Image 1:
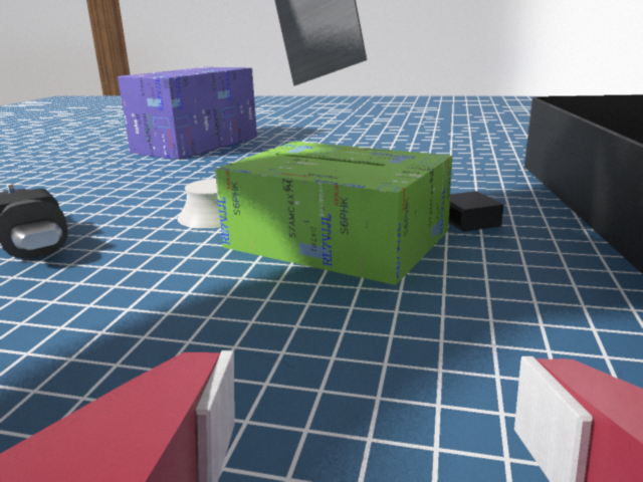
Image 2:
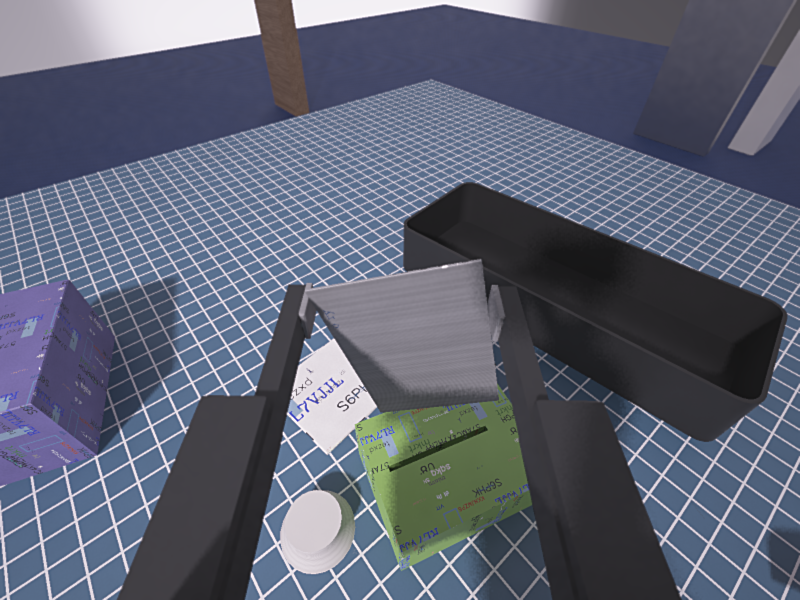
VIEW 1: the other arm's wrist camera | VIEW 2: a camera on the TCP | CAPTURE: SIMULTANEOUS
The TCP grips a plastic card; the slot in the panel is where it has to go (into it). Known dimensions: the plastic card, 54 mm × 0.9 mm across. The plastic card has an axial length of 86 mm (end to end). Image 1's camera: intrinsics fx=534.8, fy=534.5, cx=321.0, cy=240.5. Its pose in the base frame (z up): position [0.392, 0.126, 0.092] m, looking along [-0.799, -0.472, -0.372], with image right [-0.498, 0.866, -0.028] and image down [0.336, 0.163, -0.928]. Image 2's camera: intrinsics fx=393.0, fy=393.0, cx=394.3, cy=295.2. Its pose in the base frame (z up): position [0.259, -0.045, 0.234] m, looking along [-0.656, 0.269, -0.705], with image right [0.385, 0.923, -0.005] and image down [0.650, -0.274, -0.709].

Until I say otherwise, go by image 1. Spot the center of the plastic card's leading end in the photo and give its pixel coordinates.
[327, 74]
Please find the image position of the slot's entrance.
[327, 159]
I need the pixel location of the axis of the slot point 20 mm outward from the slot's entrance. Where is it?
[326, 114]
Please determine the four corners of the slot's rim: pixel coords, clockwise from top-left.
[274, 154], [277, 153], [386, 164], [383, 166]
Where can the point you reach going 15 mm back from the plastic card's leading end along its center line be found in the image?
[319, 38]
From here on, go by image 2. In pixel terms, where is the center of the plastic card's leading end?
[438, 406]
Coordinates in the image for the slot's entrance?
[439, 447]
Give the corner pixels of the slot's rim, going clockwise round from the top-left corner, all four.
[387, 466], [485, 425], [488, 430], [390, 472]
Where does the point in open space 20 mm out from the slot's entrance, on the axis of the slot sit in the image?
[442, 429]
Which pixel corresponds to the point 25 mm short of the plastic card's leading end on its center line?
[427, 378]
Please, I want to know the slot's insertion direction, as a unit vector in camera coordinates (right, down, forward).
[0.00, 0.71, 0.71]
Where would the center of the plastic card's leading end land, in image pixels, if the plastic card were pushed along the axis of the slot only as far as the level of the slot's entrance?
[433, 441]
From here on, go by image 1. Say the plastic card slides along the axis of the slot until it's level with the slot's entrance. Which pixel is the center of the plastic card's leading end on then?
[328, 157]
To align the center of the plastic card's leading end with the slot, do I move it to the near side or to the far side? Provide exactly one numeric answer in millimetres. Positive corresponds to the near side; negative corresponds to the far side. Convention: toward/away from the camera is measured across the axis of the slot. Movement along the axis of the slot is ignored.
4
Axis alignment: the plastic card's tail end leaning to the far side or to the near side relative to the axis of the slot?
far side
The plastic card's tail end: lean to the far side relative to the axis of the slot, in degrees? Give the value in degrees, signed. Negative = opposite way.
9
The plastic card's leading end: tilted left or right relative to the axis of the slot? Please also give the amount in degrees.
right, 11°
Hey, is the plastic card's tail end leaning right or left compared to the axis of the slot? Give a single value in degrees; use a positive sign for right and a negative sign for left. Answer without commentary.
-11
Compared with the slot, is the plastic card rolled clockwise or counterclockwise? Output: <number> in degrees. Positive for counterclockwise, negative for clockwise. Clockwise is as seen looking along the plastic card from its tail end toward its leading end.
-24
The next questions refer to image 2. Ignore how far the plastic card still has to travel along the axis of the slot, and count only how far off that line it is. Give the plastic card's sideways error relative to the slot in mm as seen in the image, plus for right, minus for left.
-4 mm
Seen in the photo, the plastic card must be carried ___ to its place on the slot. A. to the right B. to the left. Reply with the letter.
A
